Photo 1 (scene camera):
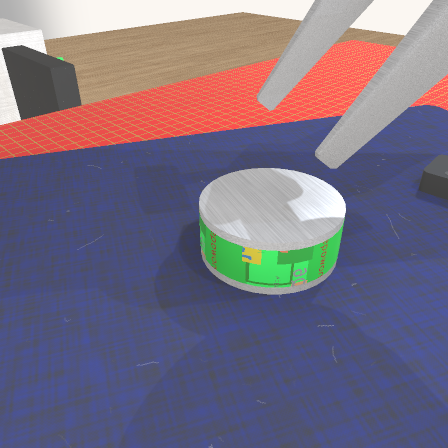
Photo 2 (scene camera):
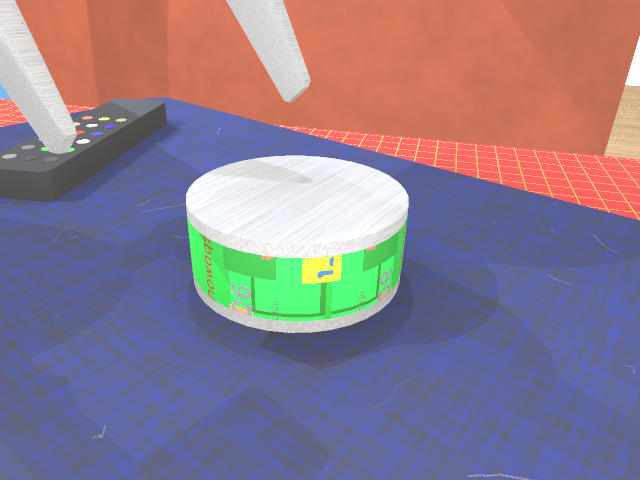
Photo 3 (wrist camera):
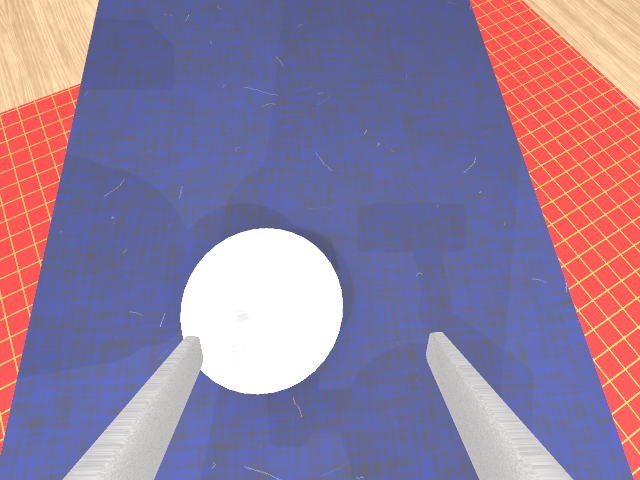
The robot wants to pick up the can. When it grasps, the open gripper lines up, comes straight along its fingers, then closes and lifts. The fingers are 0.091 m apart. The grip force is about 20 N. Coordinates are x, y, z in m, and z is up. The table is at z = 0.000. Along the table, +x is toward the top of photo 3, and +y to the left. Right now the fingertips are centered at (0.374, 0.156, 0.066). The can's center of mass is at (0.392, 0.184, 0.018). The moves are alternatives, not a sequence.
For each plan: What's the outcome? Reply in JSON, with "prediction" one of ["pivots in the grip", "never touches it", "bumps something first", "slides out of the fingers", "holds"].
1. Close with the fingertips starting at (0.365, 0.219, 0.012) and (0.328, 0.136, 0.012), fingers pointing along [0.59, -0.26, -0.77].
{"prediction": "bumps something first"}
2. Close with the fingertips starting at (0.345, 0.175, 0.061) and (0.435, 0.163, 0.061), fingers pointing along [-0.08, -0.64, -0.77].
{"prediction": "never touches it"}
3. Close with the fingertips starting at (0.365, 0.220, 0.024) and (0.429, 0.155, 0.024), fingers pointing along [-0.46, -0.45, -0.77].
{"prediction": "holds"}
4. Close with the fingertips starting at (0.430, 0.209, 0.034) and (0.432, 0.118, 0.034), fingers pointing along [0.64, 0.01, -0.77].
{"prediction": "bumps something first"}
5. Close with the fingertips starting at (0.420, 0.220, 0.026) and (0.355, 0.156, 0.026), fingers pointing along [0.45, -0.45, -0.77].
{"prediction": "holds"}
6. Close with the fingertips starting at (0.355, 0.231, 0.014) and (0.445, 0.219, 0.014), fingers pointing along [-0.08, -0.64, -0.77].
{"prediction": "slides out of the fingers"}
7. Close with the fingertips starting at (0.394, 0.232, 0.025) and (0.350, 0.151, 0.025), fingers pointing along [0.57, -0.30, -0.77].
{"prediction": "holds"}
